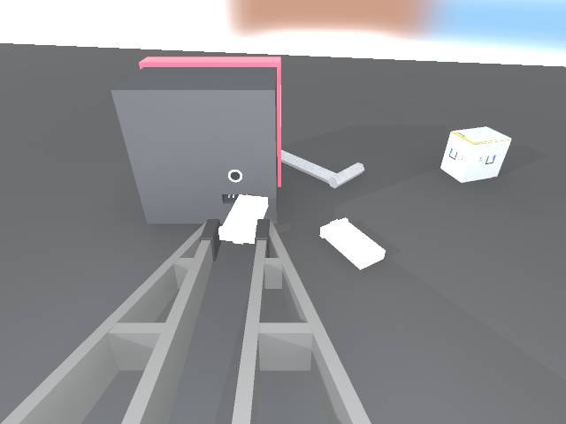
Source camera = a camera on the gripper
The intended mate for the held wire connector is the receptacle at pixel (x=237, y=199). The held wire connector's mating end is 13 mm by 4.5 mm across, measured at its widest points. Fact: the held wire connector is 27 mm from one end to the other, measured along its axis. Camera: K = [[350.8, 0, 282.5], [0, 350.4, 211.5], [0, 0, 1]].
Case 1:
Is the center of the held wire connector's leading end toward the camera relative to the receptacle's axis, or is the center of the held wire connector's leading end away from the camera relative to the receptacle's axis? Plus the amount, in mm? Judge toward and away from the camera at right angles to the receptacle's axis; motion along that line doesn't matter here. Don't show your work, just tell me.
1.8 mm toward
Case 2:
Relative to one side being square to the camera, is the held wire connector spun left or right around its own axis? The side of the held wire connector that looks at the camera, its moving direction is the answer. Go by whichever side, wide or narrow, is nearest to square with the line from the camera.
Left
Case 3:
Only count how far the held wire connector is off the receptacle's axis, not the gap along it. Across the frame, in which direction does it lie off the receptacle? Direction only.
right
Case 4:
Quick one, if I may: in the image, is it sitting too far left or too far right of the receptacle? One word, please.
right
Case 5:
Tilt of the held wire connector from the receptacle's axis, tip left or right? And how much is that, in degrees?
10° right
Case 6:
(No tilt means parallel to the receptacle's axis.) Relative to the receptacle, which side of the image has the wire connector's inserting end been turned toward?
Right
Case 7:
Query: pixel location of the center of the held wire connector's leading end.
(253, 200)
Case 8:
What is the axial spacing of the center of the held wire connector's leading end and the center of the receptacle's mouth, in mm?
1.2
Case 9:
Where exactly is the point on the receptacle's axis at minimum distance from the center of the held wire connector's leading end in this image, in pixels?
(237, 200)
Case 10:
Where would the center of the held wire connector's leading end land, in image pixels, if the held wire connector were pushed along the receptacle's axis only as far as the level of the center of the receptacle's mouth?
(254, 198)
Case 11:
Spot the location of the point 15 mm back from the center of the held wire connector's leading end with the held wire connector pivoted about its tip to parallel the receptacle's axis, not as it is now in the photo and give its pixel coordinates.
(251, 219)
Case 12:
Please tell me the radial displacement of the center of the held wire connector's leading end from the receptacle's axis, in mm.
7.6
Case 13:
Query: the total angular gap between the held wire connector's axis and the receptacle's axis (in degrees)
10
